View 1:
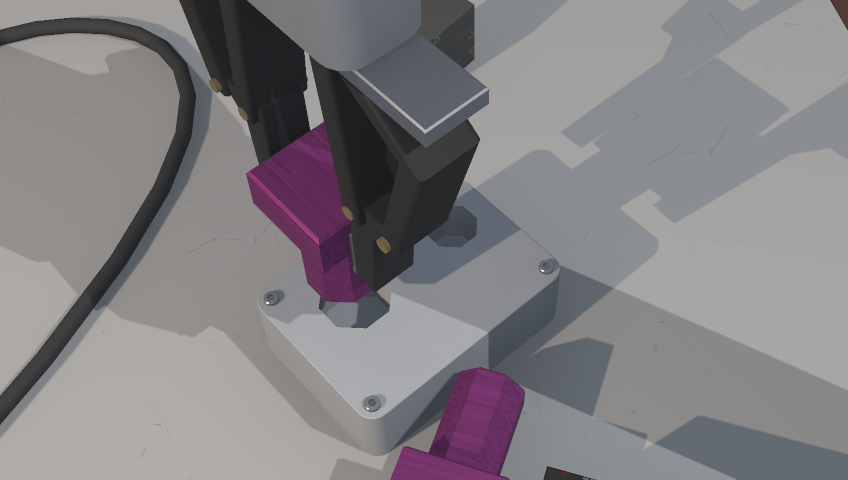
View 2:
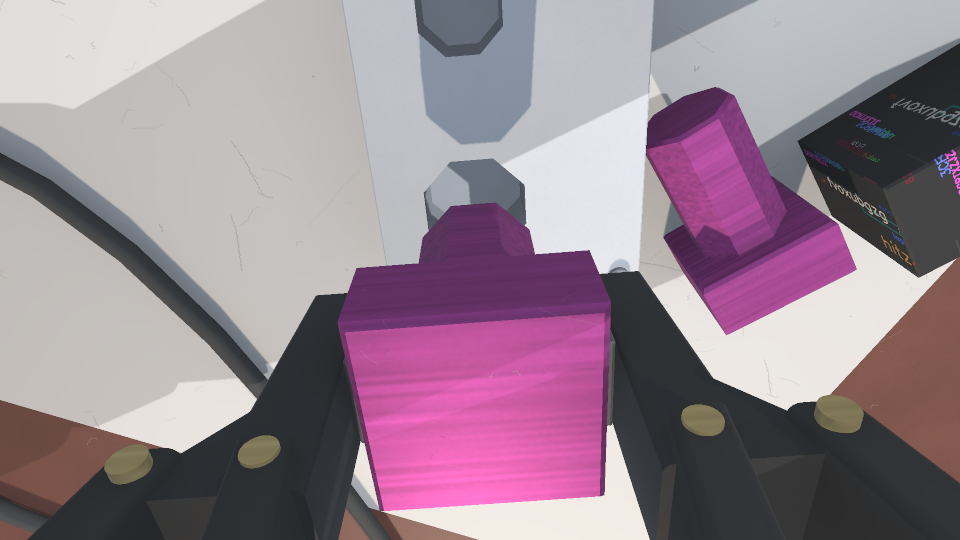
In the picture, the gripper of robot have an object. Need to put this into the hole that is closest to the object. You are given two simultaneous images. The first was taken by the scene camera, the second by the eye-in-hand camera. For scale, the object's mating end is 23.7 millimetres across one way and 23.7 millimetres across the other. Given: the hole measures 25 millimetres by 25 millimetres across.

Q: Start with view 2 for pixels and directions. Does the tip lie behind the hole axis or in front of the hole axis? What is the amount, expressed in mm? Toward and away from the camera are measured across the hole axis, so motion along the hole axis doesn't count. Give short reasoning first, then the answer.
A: View 2: tip at (477, 251), hole at (475, 208)
View 1: tip at (343, 274), hole at (355, 297)
Let g be the gap along the axis, d the offset away from view 2's camera, and s the offset to the right in view 2
s ≈ 0.1 mm
In view 2 it looks 9.7 mm out along the axis: 0.37 g + 0.93 d = 9.7
In view 1 it looks 8.4 mm out along the axis: 0.54 g - 0.42 d - 0.73 s = 8.4
Solving: g = 18.2 mm, d = 3.2 mm
Final answer: Behind, 3.2 mm
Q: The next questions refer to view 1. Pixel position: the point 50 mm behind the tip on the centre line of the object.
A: (329, 184)
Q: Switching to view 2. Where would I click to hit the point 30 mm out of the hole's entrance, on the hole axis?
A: (477, 263)
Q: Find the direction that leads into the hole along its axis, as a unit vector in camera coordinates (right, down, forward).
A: [-0.02, -0.47, 0.88]
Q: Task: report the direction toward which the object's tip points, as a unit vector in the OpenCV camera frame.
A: [-0.02, -0.47, 0.88]
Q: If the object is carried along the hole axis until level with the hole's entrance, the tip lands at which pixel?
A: (476, 219)
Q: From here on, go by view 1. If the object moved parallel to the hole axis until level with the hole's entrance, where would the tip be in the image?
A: (348, 302)
